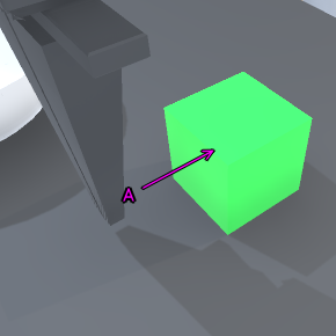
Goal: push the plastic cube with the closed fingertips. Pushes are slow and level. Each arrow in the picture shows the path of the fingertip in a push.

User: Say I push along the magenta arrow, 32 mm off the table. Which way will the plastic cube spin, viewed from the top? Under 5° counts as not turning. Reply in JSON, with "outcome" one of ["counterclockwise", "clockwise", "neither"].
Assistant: {"outcome": "neither"}
